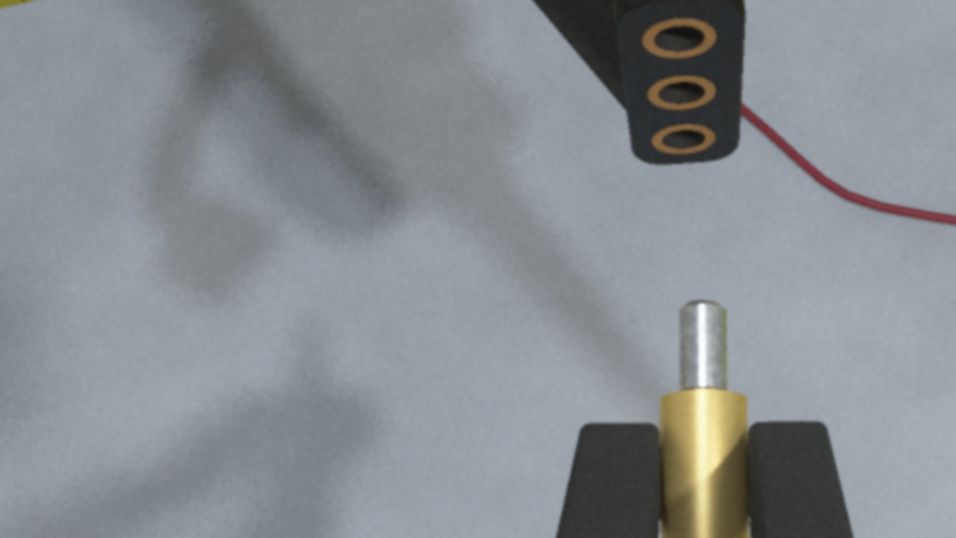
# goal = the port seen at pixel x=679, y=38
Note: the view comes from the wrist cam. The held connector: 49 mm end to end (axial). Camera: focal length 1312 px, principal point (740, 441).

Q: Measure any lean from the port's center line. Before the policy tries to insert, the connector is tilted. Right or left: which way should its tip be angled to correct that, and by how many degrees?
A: Left, 4 degrees

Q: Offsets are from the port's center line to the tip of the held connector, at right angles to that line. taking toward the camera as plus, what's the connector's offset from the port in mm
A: -6.4 mm

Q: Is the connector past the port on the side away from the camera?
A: Yes

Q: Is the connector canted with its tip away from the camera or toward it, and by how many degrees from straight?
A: Tip toward the camera, 3°
